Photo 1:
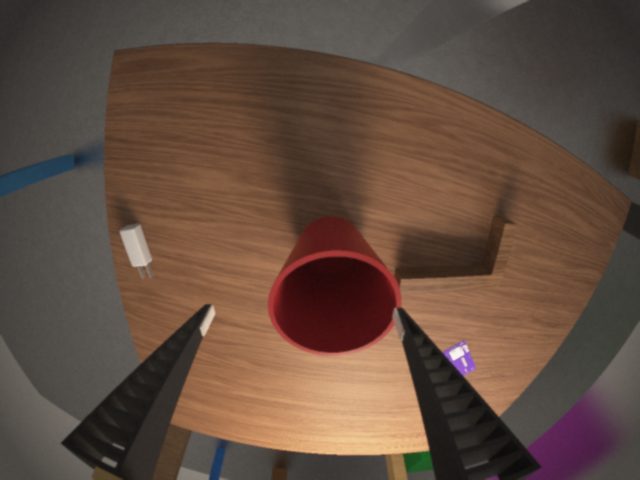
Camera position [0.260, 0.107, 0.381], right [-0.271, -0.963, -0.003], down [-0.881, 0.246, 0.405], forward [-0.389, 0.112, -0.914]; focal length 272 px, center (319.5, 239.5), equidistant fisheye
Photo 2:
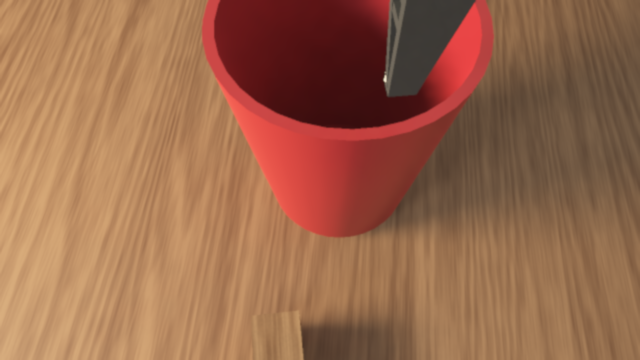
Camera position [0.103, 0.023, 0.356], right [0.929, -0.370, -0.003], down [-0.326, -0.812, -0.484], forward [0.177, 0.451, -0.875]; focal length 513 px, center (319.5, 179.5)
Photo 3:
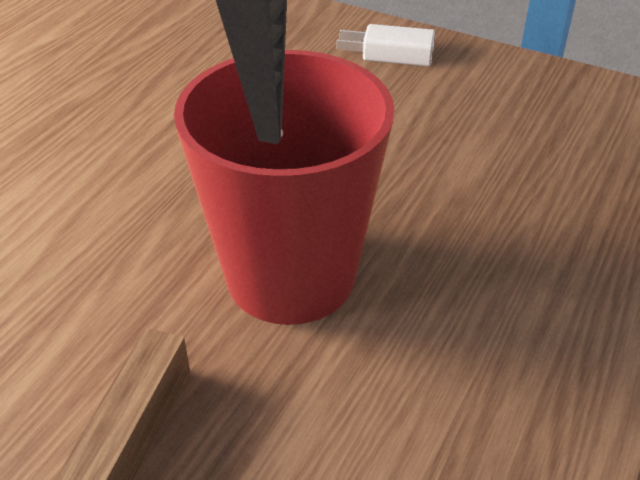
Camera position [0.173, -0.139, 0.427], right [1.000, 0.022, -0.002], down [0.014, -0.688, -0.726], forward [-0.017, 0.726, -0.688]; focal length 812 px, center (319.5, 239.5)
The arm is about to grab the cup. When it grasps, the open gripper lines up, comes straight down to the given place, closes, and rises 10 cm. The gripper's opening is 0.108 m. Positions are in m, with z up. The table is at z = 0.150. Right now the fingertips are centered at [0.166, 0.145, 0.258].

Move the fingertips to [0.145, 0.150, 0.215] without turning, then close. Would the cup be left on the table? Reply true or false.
true

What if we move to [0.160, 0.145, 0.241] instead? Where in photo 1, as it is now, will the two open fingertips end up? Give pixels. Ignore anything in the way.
[226, 300] and [388, 303]

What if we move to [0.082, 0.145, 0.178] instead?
[278, 324] and [386, 324]

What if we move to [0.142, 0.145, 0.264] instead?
[228, 344] and [399, 346]

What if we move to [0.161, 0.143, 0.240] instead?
[228, 298] and [391, 300]
